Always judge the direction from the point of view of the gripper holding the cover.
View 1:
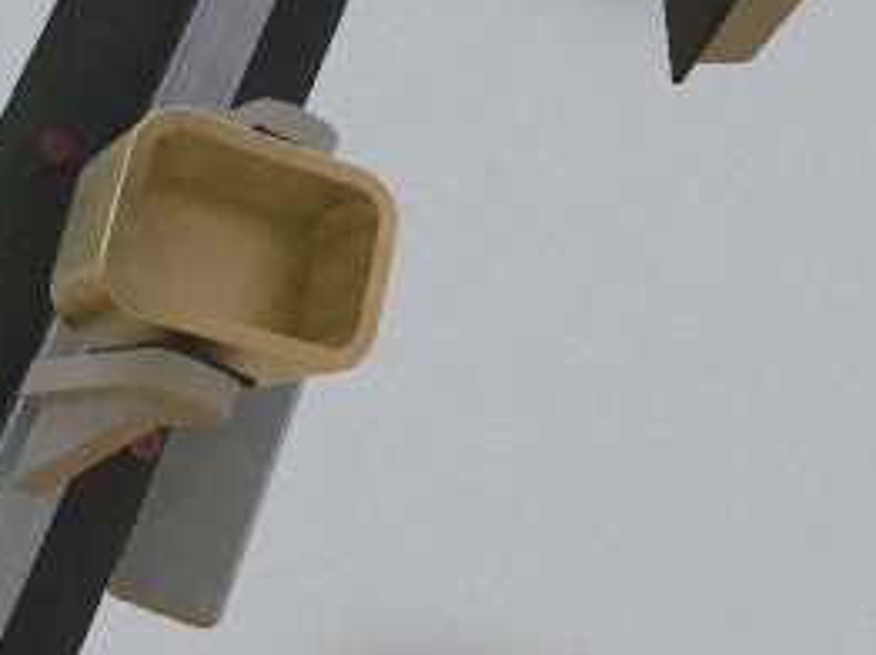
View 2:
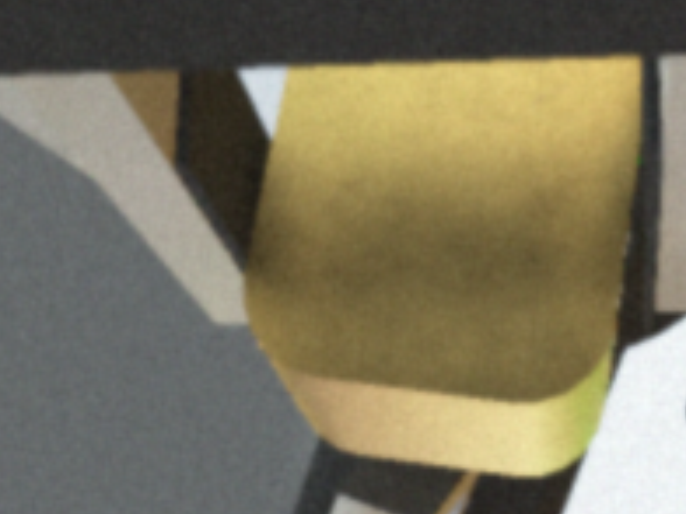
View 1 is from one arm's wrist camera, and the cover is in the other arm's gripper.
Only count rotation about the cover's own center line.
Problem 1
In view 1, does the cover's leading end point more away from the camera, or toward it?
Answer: toward
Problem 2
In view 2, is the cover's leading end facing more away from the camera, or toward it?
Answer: away
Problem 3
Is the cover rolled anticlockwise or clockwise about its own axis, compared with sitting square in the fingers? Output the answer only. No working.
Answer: clockwise
